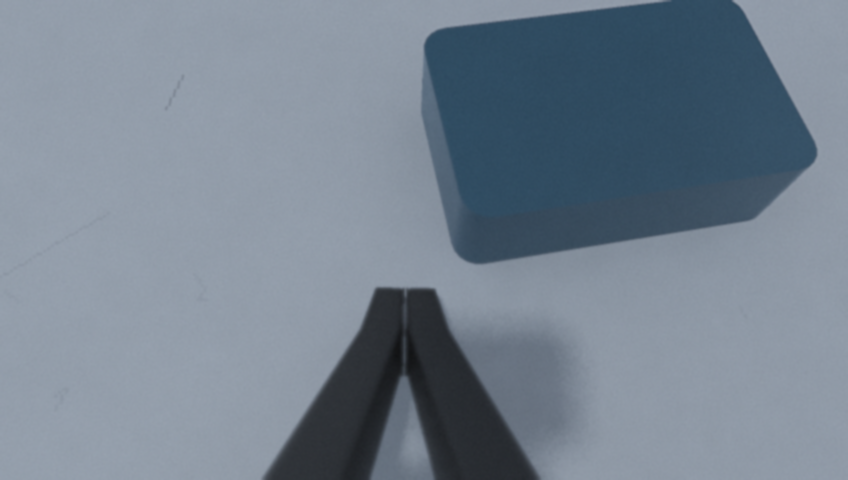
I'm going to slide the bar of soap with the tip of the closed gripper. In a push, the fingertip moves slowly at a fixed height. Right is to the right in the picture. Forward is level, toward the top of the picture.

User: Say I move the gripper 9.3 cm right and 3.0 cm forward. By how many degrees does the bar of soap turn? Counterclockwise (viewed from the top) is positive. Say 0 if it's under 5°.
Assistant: 0
